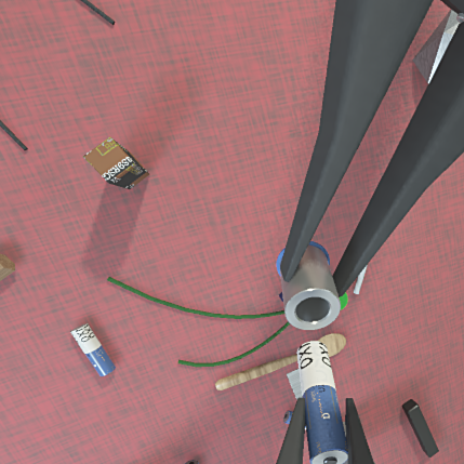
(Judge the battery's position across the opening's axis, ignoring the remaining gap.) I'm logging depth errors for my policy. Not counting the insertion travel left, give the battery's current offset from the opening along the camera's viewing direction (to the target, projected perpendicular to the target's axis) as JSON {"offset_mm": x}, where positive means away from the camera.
{"offset_mm": 23}
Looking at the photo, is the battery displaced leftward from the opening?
Yes
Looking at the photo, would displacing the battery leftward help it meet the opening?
No
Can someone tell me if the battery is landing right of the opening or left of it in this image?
It's landing left of it.
